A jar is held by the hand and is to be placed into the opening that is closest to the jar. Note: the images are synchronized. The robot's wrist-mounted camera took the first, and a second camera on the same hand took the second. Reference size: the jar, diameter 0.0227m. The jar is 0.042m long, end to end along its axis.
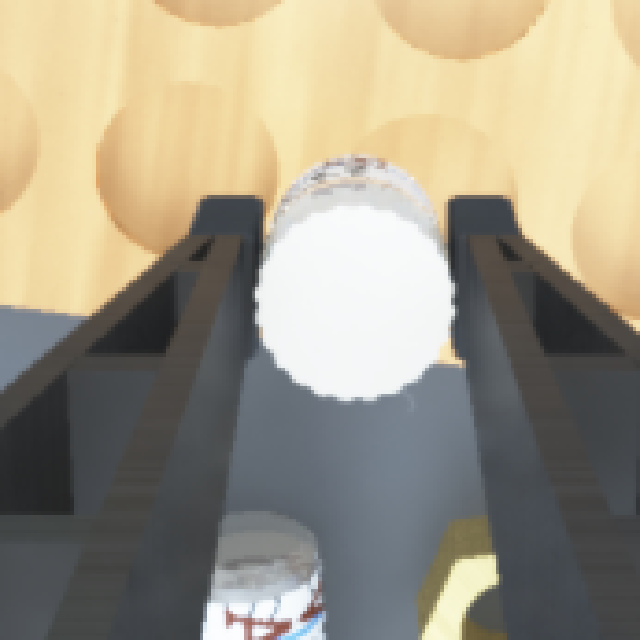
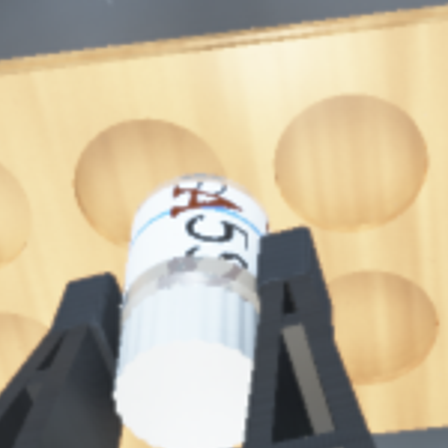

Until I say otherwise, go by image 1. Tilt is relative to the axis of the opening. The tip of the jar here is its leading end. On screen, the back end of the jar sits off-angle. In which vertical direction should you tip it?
Down

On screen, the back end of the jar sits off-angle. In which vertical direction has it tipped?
Up
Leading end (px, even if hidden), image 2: (202, 225)
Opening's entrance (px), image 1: (426, 204)

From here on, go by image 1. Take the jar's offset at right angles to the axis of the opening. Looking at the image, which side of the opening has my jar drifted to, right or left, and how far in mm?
Left, 11 mm

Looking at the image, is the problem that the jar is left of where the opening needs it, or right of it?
It's left of it.
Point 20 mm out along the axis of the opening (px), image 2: (139, 246)
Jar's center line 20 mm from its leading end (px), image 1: (355, 262)
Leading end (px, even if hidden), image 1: (355, 233)
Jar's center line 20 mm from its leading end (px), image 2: (198, 299)
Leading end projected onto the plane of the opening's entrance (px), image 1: (355, 202)
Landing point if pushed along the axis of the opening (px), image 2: (208, 176)
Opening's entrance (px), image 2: (151, 189)
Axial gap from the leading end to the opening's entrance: 18 mm
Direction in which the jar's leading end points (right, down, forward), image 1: [0.00, -0.08, 1.00]

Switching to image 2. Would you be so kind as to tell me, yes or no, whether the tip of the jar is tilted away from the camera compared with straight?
No
